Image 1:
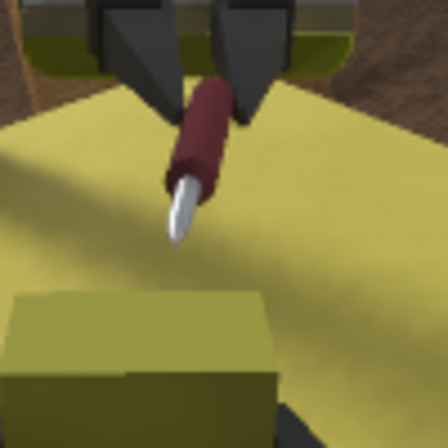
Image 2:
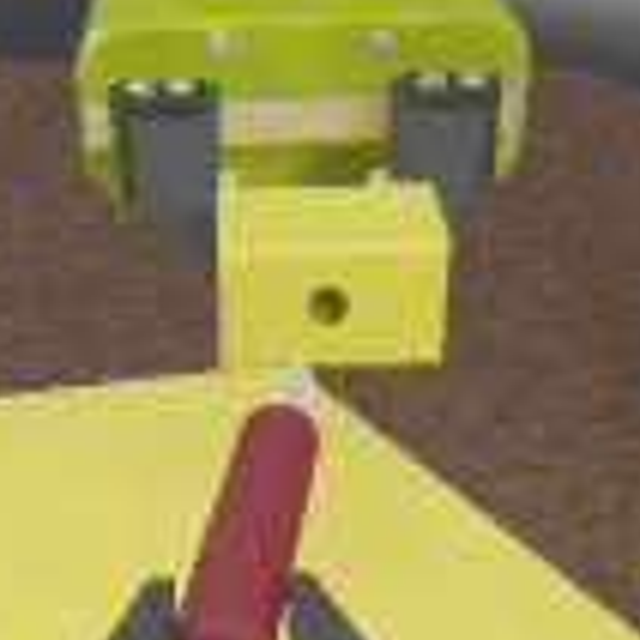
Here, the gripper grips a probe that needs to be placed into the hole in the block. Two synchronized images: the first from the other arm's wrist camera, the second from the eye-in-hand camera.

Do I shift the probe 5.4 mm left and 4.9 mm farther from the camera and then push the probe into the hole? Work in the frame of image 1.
No. Swing the probe's tail end 9° left and 4° farther from the camera, pivoting on its tip. Then make that move, and slide it straight in.
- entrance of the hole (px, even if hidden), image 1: [144, 347]
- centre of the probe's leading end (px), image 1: [173, 245]
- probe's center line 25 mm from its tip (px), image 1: [190, 182]
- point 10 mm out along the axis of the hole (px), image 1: [143, 316]
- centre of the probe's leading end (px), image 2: [302, 359]
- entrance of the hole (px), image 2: [327, 307]
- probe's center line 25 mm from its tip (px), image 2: [279, 441]
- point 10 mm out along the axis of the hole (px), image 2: [331, 337]
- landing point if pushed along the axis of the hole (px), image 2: [294, 277]
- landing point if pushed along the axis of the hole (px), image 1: [179, 316]
